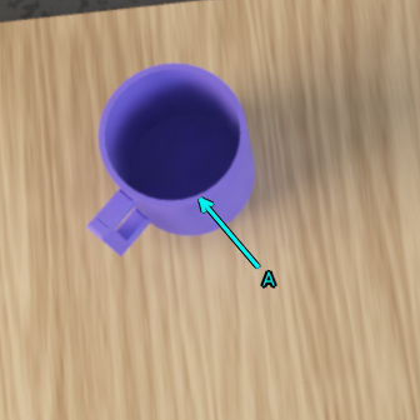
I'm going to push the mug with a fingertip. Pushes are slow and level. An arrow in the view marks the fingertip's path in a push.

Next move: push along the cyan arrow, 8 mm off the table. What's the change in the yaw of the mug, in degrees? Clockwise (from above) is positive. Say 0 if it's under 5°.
0
